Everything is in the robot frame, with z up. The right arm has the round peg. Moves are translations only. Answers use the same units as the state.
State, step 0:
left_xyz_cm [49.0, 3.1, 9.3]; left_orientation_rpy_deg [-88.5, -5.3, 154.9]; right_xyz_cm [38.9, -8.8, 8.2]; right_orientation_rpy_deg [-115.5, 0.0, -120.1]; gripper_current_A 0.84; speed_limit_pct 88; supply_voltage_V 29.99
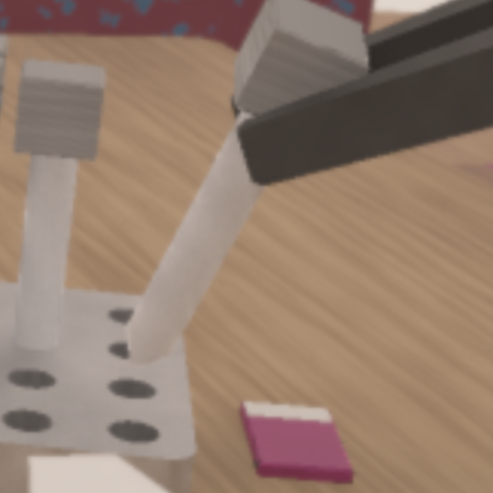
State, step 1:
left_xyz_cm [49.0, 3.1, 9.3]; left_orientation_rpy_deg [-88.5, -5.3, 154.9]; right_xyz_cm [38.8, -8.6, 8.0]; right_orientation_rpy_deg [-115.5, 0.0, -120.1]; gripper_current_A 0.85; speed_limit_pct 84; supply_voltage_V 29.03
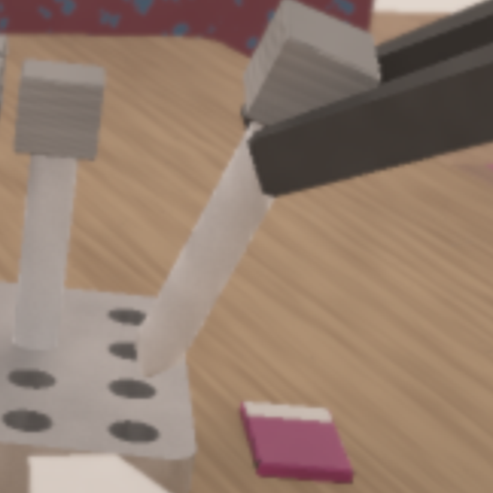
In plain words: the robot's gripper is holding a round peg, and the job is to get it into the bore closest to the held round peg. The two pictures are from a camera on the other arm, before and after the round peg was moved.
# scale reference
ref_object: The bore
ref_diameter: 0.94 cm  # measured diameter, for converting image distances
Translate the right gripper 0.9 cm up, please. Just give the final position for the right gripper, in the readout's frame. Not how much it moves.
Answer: [38.8, -8.6, 8.9]
